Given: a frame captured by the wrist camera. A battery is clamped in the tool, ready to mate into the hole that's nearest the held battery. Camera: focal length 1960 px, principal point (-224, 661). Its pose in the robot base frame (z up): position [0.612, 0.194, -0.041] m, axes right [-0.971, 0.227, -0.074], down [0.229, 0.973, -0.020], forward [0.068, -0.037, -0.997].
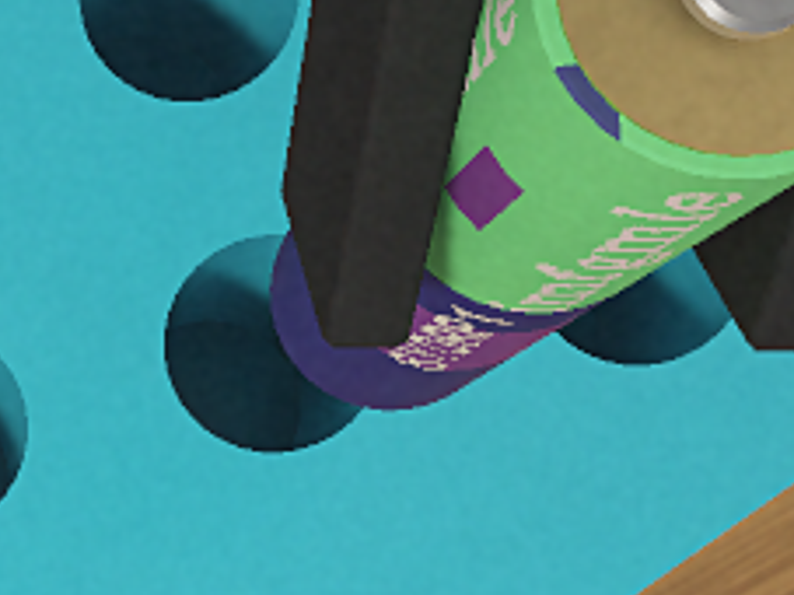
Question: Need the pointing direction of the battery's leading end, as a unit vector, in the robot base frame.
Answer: [0.01, 0.01, -1.00]
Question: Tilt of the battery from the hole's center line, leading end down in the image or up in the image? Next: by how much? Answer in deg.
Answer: 1° down
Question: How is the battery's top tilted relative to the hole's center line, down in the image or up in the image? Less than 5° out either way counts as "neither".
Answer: neither
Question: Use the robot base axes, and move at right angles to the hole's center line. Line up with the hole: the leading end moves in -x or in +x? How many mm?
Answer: 0.2 mm +x
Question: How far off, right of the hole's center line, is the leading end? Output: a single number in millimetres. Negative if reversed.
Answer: 1.0
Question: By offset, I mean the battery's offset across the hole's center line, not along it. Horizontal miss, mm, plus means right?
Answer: 1.0 mm
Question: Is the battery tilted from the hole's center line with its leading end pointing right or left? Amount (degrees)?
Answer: 1° left
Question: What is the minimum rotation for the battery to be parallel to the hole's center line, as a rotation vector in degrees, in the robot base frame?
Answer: [-1, 1, 0]
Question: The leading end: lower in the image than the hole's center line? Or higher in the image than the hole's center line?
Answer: Lower
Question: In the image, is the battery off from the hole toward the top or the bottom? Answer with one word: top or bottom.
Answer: bottom
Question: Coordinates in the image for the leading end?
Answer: (389, 293)
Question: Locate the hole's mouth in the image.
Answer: (274, 343)
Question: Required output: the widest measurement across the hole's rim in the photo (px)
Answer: 222
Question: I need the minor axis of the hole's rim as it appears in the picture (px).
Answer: 216
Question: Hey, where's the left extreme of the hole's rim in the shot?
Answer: (163, 345)
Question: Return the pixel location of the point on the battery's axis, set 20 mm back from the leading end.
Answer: (488, 204)
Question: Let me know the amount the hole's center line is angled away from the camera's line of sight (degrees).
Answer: 14
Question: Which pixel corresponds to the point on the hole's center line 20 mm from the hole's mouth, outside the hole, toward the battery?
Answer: (327, 289)
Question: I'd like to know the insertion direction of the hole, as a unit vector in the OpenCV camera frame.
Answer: [0.07, 0.02, 1.00]
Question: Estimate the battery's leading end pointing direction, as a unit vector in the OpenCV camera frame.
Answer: [0.06, 0.04, 1.00]
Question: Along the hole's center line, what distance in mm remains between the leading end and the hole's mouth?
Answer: Hard to tell from nearly end-on: roughly 20 to 37 mm. A look from the side would help.
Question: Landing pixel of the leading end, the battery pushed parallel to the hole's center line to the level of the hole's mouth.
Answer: (287, 382)
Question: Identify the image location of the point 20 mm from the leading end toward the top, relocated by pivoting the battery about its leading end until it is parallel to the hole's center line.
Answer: (484, 210)
